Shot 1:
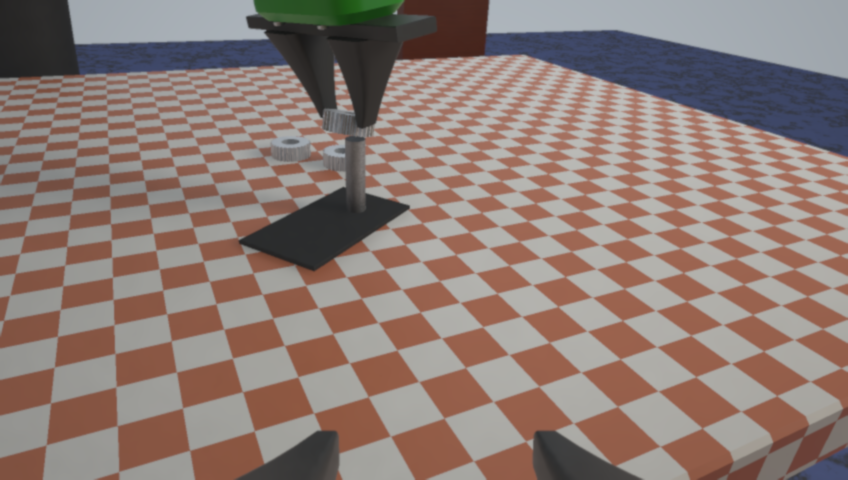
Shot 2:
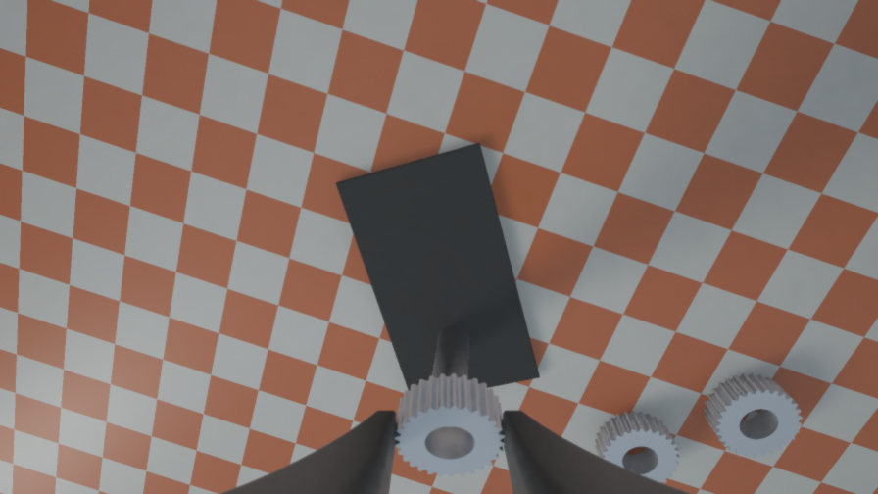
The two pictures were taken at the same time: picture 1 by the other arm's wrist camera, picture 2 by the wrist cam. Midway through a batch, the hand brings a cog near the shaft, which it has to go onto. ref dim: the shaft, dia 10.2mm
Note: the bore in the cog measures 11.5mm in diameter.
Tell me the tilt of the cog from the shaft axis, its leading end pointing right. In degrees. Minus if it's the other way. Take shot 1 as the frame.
-8
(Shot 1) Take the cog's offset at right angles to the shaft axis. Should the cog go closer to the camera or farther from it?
Farther
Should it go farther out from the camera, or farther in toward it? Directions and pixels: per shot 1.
Farther out from the camera, 1.4 mm.
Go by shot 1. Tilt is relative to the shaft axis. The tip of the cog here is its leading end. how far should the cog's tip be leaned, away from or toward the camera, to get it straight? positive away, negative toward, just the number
+11°
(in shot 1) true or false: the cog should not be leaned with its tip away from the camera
false
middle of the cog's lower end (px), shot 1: [347, 132]
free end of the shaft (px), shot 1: [355, 138]
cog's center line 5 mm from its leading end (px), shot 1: [349, 121]
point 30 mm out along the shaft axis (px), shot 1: [354, 76]
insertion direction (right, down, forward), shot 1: [-0.04, 0.88, 0.46]
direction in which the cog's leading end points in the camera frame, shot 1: [-0.16, 0.95, 0.27]
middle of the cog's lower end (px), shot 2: [449, 410]
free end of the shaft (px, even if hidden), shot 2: [446, 413]
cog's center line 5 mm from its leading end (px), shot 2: [449, 427]
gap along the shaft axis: 3.7 mm
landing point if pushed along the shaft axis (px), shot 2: [450, 401]
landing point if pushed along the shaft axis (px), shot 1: [347, 139]
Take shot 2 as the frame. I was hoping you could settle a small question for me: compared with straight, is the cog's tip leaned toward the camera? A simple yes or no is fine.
Yes
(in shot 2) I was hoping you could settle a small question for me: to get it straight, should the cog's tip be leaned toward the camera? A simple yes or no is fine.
No
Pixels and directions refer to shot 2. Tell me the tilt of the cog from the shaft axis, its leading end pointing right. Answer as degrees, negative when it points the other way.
-5
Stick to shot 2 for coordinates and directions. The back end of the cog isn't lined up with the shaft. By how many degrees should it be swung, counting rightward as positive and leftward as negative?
-5°
